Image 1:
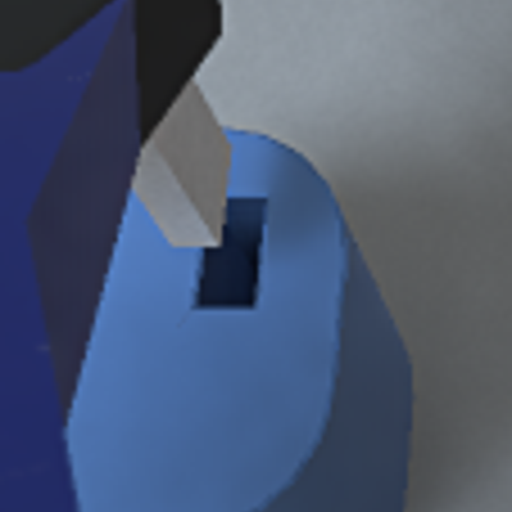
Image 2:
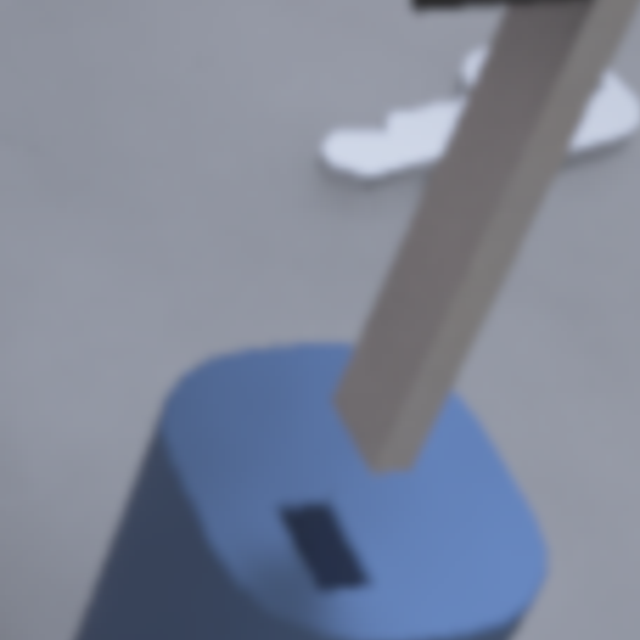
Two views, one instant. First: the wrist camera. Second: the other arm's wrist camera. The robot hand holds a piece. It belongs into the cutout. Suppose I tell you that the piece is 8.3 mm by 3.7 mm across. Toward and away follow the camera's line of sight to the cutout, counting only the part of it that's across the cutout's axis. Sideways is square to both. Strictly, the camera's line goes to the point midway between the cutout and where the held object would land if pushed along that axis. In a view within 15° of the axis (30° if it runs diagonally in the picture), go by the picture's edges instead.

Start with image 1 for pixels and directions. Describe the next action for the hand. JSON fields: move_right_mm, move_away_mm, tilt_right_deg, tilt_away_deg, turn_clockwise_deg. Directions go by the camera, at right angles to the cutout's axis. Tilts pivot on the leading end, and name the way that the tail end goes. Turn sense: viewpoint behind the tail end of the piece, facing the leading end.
{"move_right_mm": -0.3, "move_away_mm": 0.3, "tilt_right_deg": 0, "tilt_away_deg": 0, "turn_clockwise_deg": 0}
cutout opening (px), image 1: [231, 250]
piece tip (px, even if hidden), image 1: [204, 199]
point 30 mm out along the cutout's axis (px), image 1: [152, 125]
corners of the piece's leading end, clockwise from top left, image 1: [193, 155], [226, 155], [215, 243], [181, 243]
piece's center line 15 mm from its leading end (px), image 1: [163, 133]
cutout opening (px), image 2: [324, 545]
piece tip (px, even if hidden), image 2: [369, 439]
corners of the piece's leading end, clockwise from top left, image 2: [336, 408], [366, 405], [402, 470], [371, 473]
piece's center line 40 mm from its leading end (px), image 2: [547, 57]
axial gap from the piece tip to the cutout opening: 13 mm
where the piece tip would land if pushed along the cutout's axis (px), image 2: [319, 545]
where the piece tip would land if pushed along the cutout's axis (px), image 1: [236, 251]
